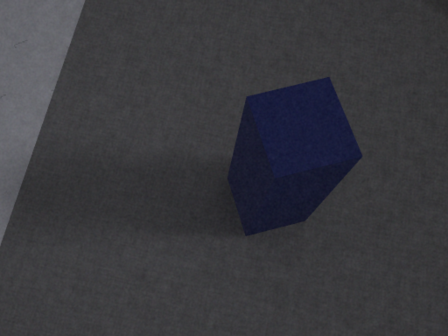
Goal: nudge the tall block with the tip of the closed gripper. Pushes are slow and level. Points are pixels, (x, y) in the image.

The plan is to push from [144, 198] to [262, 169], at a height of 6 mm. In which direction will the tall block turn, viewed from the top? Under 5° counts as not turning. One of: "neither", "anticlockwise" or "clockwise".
clockwise
